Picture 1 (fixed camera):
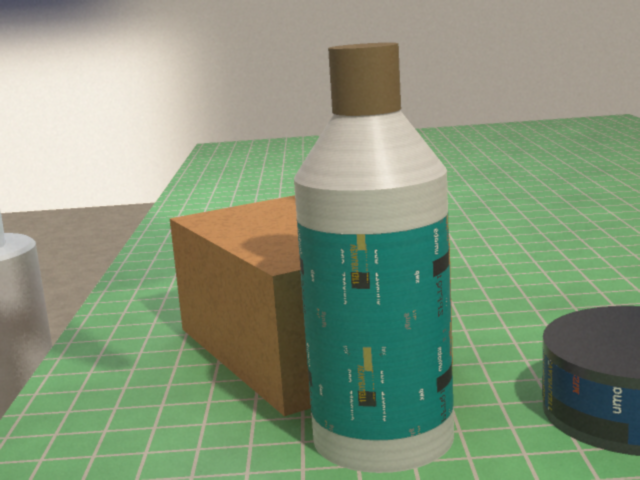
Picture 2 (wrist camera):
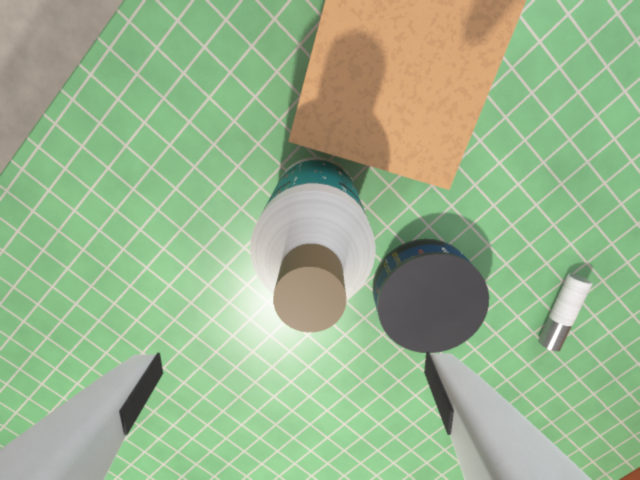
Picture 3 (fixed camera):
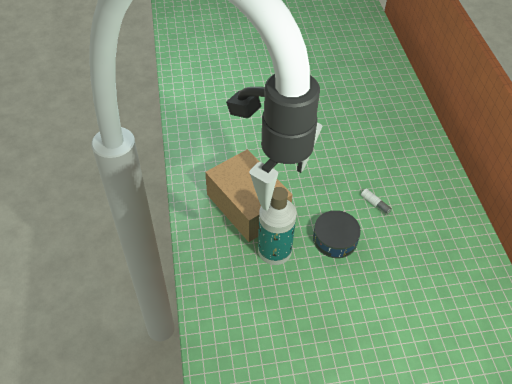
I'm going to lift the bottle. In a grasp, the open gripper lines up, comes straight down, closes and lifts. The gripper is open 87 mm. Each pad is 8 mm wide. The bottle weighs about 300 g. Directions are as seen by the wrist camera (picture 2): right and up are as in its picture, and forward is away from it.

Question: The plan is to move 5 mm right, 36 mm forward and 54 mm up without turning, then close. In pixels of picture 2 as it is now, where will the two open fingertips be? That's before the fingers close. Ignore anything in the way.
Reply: (206, 207) and (413, 206)

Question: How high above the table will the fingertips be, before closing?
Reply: 145 mm

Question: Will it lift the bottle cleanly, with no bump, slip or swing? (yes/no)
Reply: no

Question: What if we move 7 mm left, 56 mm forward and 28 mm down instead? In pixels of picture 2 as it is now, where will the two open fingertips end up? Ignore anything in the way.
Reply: (194, 384) and (378, 384)

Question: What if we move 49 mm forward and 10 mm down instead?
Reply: (204, 351) and (396, 350)
